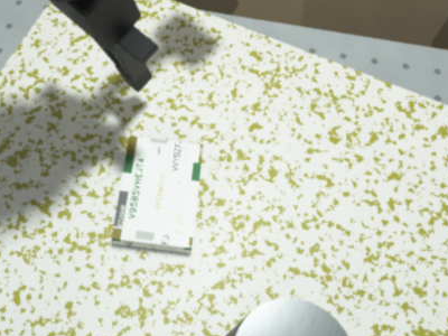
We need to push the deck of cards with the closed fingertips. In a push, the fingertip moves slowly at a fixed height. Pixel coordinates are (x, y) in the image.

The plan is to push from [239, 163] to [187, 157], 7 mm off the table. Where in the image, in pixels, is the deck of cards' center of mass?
[159, 193]

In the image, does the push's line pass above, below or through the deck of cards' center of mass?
Above it

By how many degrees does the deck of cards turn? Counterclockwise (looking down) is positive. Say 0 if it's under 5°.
21
